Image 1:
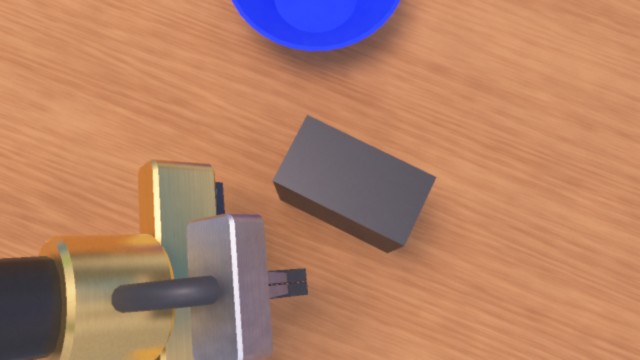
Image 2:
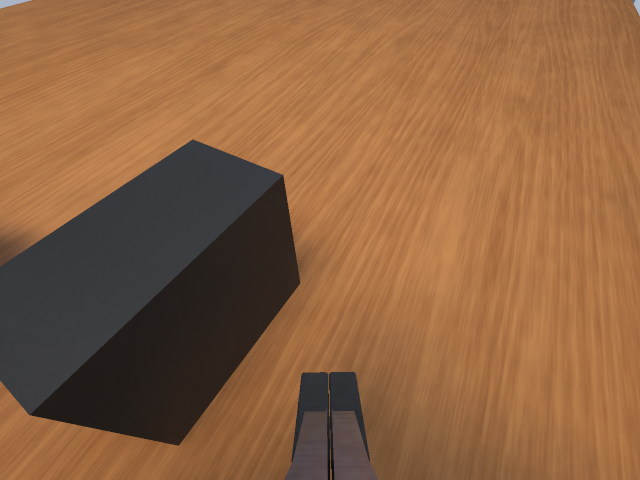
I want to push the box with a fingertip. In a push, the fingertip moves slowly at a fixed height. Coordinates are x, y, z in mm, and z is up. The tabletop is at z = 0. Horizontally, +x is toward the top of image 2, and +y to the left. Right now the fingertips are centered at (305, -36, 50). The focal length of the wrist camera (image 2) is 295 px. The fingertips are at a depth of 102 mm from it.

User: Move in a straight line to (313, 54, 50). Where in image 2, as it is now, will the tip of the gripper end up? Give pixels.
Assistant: (87, 357)

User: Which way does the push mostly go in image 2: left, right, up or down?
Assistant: left

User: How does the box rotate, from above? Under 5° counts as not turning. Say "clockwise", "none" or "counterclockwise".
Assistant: clockwise

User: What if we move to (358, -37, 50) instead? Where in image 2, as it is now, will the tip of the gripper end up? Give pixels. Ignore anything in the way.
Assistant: (329, 255)

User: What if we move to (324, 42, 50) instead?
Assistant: (130, 329)

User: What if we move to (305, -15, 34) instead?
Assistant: (274, 391)
